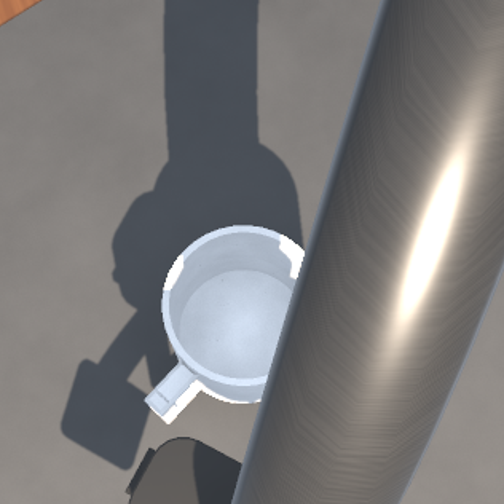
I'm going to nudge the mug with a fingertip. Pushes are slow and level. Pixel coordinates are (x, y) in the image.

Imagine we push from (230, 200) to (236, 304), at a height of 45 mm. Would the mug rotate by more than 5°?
No

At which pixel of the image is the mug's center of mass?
(236, 330)
